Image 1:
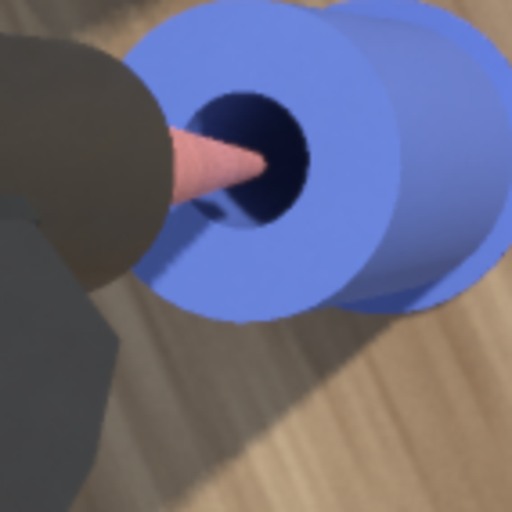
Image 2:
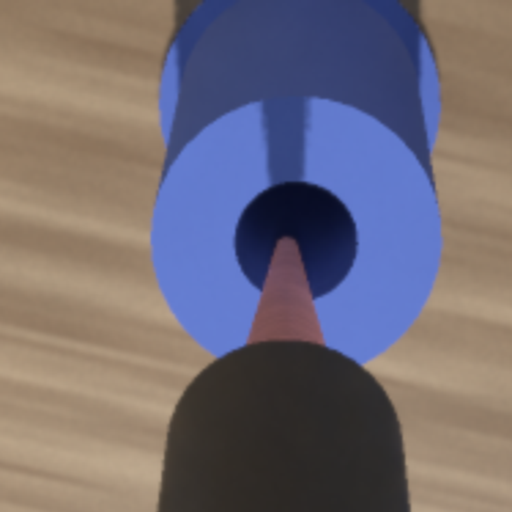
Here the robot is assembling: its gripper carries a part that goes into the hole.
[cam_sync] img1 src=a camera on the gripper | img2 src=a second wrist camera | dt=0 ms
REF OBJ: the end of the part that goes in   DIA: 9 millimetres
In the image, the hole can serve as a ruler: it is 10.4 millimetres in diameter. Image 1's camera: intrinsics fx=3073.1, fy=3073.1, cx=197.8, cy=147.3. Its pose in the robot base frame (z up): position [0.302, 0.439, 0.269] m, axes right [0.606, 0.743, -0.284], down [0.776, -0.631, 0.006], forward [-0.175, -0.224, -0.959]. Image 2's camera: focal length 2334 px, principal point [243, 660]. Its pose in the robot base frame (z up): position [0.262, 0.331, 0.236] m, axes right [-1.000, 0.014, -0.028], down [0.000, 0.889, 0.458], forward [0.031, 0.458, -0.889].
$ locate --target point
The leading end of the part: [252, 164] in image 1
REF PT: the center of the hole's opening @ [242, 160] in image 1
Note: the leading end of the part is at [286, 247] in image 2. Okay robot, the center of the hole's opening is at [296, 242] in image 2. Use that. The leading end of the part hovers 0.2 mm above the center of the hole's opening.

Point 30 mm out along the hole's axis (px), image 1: [119, 164]
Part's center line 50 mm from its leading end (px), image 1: [24, 169]
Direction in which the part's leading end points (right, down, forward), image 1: [0.29, 0.00, 0.96]
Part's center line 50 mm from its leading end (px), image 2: [284, 482]
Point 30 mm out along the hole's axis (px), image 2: [292, 367]
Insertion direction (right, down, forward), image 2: [0.03, -0.46, 0.89]
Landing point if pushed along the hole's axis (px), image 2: [286, 247]
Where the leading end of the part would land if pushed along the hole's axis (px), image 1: [253, 164]
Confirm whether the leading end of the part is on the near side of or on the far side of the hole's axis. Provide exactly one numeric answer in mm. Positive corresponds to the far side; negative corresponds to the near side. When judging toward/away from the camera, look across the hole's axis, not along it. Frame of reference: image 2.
+0.4
